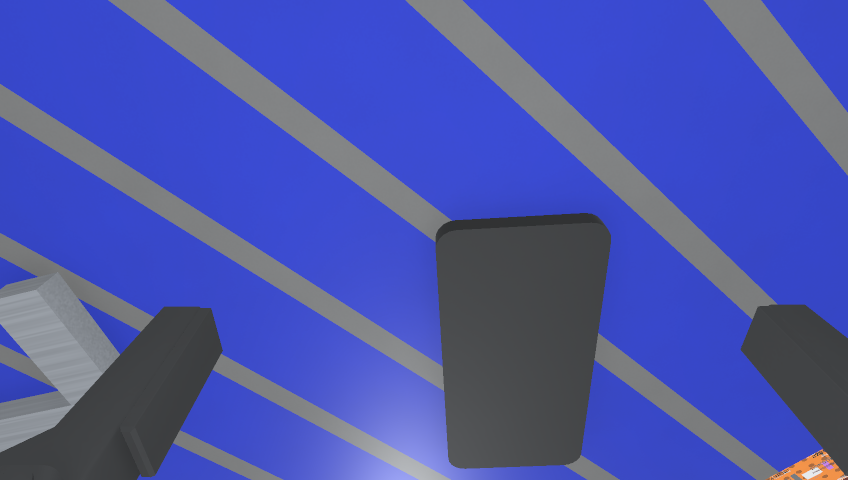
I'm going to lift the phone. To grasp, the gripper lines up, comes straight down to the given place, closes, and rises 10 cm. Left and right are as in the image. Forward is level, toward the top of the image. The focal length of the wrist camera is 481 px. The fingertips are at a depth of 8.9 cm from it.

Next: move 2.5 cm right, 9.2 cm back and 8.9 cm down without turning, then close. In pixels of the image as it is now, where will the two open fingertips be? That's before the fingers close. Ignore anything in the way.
(395, 363) and (618, 362)

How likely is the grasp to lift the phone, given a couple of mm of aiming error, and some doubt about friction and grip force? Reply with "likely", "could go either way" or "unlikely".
likely

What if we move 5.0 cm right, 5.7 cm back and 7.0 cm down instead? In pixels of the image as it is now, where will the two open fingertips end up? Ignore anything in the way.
(456, 328) and (721, 327)

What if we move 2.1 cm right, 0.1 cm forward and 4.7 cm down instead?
(361, 213) and (726, 211)

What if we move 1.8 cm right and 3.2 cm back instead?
(329, 444) and (781, 443)

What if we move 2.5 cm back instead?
(243, 423) and (708, 422)
